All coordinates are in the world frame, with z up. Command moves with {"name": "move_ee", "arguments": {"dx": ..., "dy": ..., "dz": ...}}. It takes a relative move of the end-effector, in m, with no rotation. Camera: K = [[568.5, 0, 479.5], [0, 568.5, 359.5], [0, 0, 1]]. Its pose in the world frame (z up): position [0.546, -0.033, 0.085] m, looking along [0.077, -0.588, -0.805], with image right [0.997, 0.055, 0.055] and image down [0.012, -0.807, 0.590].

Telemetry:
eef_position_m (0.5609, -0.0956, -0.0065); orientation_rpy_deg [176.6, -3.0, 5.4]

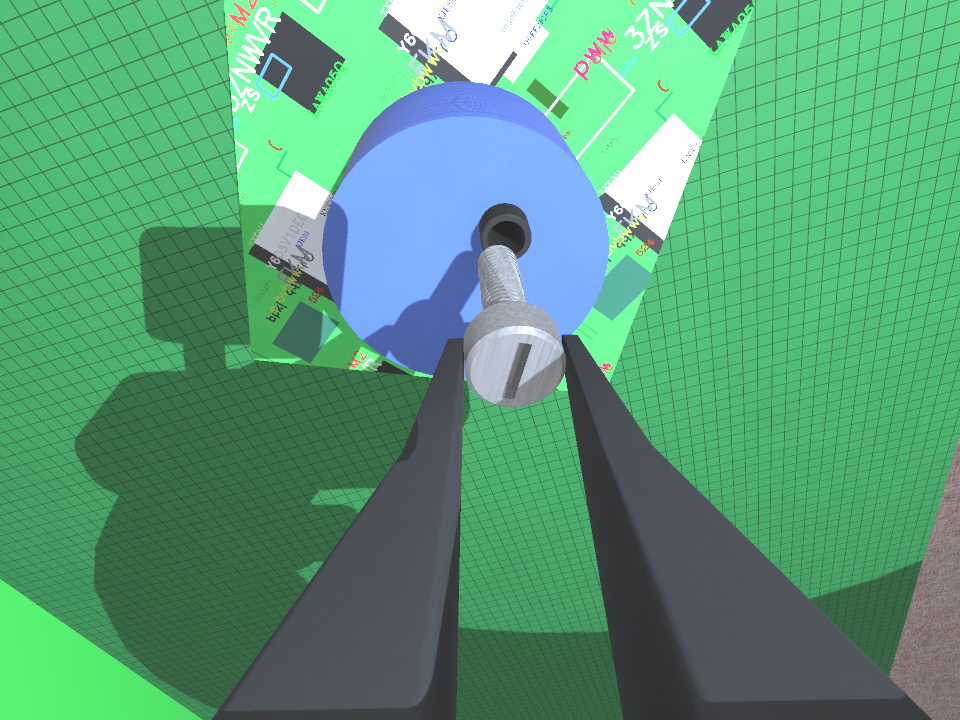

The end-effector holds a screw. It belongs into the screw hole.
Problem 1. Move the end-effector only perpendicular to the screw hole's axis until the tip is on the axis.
{"name": "move_ee", "arguments": {"dx": 0.0033, "dy": 0.0011, "dz": 0.0000}}
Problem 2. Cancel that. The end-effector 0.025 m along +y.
{"name": "move_ee", "arguments": {"dx": 0.0000, "dy": 0.0250, "dz": 0.0000}}
